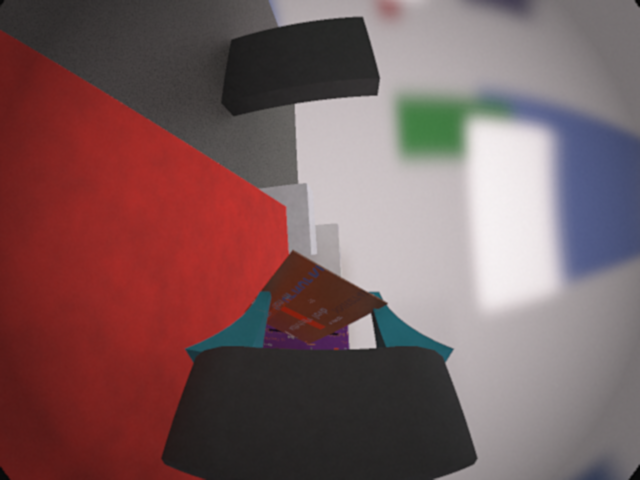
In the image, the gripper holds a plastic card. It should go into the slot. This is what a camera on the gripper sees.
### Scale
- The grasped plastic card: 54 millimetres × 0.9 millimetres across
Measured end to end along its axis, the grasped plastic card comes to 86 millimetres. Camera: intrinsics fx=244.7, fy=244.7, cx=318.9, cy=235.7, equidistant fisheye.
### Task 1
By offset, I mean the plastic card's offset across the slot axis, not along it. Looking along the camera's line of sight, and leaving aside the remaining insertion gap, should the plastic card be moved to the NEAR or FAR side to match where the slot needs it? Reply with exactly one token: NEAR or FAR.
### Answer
FAR
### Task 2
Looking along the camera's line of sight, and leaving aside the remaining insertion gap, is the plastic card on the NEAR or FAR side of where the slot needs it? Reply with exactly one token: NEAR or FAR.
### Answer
NEAR
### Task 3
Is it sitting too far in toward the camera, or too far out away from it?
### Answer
Too far in toward the camera
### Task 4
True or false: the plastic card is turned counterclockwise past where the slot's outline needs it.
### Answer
False
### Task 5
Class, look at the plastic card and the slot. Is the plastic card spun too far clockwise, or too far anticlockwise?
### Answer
clockwise
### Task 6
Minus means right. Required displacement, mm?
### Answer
-20.0 mm
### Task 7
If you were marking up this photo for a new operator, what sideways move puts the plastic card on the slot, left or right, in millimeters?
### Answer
Right, 20.0 mm
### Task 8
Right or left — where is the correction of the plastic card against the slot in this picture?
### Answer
Right
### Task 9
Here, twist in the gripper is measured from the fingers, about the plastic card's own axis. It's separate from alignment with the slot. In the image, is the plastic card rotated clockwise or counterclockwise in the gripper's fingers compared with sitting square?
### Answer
clockwise
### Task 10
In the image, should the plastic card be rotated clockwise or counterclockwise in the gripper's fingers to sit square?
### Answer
counterclockwise
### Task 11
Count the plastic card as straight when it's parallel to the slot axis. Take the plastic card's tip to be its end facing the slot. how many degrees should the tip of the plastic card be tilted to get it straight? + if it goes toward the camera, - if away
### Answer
-4°
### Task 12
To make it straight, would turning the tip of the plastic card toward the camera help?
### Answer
No
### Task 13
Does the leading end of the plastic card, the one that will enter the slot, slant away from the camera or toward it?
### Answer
toward
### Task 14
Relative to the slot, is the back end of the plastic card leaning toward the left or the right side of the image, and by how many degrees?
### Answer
Toward the right side, 19 degrees
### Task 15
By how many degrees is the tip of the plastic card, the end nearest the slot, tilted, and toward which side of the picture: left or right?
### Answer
19° to the left
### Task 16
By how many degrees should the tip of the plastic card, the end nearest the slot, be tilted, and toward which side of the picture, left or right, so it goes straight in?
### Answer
19° to the right
